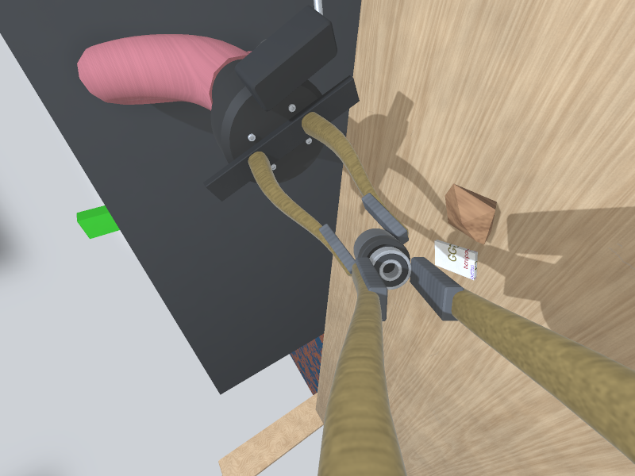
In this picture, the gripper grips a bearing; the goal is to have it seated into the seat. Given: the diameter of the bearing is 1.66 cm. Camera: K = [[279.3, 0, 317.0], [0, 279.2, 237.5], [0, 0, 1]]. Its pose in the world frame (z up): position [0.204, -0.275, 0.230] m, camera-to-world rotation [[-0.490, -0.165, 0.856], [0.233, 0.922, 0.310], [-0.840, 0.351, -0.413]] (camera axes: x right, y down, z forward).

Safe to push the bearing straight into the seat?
Yes. It's lined up and straight, so guide it straight in.
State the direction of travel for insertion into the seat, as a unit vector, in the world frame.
[0.87, 0.10, -0.48]
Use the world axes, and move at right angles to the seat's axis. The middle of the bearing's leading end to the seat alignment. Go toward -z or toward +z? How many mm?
0.0 mm
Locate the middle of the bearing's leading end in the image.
x=387, y=265
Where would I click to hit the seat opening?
x=385, y=263
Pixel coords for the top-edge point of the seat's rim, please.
x=386, y=244
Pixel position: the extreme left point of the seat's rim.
x=365, y=263
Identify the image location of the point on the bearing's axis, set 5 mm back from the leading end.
x=390, y=269
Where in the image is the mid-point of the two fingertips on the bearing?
x=389, y=270
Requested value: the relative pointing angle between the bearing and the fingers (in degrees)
0.0
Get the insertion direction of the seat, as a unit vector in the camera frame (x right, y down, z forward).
[0.00, -0.22, 0.97]
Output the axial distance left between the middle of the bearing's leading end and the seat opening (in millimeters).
3.5
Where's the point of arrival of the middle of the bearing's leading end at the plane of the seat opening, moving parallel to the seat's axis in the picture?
x=385, y=263
